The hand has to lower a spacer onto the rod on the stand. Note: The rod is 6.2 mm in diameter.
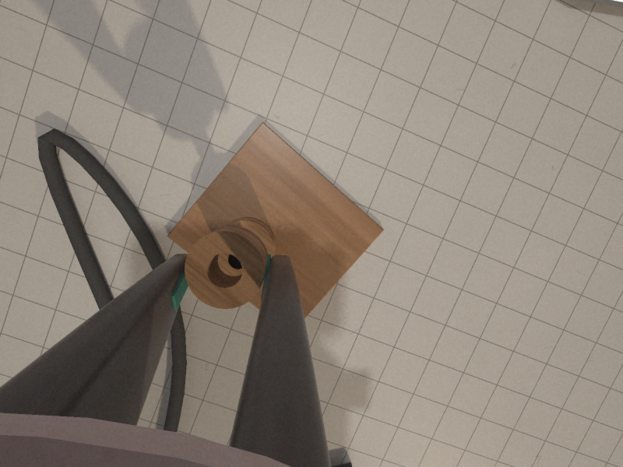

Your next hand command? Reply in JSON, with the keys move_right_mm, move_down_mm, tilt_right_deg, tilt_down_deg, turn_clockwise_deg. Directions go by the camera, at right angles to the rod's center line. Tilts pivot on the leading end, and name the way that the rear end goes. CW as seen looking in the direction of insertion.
{"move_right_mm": 1.1, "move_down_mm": 0.1, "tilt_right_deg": 2, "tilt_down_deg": 1, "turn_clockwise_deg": 0}
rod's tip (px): (238, 259)
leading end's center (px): (233, 260)
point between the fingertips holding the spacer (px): (232, 260)
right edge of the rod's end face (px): (247, 259)
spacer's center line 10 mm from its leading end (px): (227, 267)
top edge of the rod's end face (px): (237, 250)
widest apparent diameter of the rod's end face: 20 px
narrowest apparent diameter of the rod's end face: 19 px
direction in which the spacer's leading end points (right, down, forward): [-0.03, -0.13, 0.99]
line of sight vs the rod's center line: 14°
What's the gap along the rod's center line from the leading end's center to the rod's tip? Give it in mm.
Unclear from nearly end-on: about 0 to 5 mm. A look from the side would help.
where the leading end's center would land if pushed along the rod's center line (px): (234, 259)
